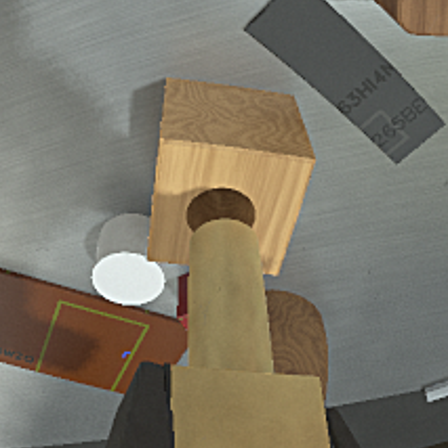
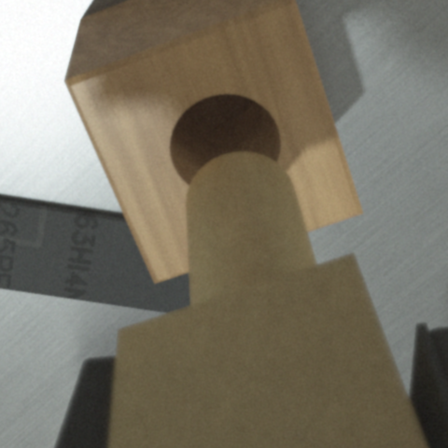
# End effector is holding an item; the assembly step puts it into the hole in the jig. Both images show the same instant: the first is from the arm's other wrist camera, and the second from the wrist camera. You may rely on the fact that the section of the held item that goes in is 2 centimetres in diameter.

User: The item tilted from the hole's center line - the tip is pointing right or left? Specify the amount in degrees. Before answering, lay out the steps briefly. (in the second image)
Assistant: Tip at [240, 198]
50 mm back along its center line: [266, 356]
If it were straight, that would be at [270, 358]
The difference has a component of 3.4 px left
At about 7.41 px/mm, that's 3.4 / 7.41 = 0.5 mm
Its back end leans asin(0.5 / 50) = 1° that way, so its tip points right
Answer: Right, 1°
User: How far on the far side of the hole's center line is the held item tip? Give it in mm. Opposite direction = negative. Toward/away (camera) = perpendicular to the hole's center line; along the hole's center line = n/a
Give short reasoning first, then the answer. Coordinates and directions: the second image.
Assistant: The second image: tip at [240, 198], hole at [225, 146]
The first image: tip at [223, 241], hole at [220, 216]
Let g be the gap along the axis, d the offset away from the second image's camera, and s the offset to the right in the second image
s ≈ 1.0 mm
In the second image it looks 9.7 mm out along the axis: 0.39 g + 0.92 d - 0.01 s = 9.7
In the first image it looks 7.5 mm out along the axis: 0.61 g - 0.74 d - 0.29 s = 7.5
Solving: g = 16.9 mm, d = 3.4 mm
Answer: 3.4
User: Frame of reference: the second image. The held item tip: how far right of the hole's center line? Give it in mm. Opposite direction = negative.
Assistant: 1.0
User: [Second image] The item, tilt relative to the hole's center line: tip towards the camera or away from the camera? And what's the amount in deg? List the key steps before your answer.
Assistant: Tip at [240, 198]
50 mm back along its center line: [266, 356]
If it were straight, that would be at [270, 358]
The difference has a component of 3.0 px towards the camera
At about 6.06 px/mm, that's 3.0 / 6.06 = 0.5 mm
Its back end leans asin(0.5 / 50) = 1° that way, so its tip points away from the camera
Answer: Away, 1°
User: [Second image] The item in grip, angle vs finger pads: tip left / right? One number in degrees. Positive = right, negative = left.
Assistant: 1
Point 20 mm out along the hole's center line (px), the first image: [223, 258]
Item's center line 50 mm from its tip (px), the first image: [231, 386]
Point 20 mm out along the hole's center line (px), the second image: [233, 189]
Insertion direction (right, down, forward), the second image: [-0.02, -0.45, 0.89]
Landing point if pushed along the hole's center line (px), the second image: [233, 161]
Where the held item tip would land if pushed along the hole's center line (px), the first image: [221, 207]
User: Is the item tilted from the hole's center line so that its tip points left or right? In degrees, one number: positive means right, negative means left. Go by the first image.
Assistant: 0
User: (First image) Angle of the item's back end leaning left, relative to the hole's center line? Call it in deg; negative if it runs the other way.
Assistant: 0
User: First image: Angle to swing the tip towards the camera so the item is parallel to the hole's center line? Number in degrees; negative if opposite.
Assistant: -1
